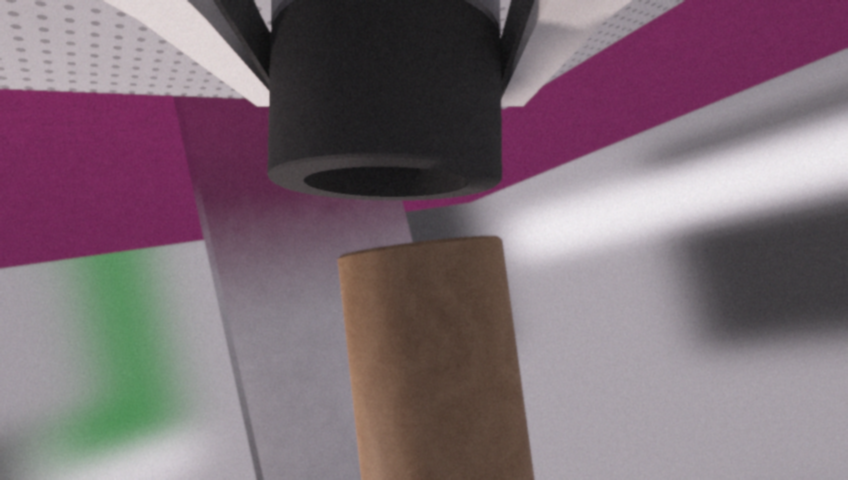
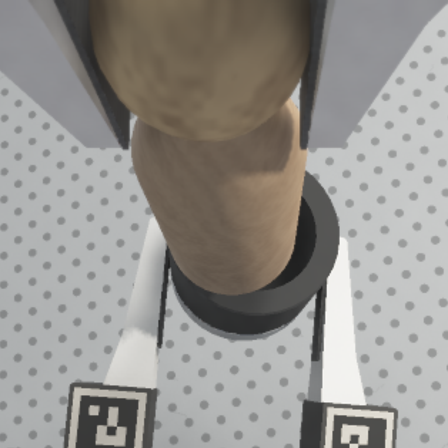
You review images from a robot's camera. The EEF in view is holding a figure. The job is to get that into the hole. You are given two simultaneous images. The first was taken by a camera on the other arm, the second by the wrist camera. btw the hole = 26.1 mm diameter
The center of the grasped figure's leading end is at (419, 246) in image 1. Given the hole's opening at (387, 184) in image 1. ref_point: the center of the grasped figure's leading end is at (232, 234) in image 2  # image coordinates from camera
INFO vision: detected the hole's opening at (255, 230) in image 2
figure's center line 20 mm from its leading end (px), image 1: (436, 383)
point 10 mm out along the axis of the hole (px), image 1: (387, 246)
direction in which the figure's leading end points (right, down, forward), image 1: [-0.12, -0.99, 0.07]
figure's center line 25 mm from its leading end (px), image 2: (224, 180)
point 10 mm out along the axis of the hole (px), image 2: (261, 213)
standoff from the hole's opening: 10.3 mm
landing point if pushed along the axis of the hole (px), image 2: (228, 251)
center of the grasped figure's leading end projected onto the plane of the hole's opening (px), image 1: (419, 178)
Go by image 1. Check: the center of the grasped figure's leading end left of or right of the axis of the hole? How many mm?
5.0 mm right
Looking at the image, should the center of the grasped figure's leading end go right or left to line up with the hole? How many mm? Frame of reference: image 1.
5.0 mm left
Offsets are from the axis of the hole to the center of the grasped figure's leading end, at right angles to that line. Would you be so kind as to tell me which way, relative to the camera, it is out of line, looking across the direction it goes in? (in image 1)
Toward the camera
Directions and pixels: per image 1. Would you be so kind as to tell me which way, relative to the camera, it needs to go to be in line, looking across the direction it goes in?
Away from the camera
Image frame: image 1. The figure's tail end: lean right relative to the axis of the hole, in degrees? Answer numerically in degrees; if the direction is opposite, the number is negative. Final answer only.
7
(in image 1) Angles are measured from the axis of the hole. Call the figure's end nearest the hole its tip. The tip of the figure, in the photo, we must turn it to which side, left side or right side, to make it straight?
right
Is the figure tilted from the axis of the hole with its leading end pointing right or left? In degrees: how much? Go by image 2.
7° right
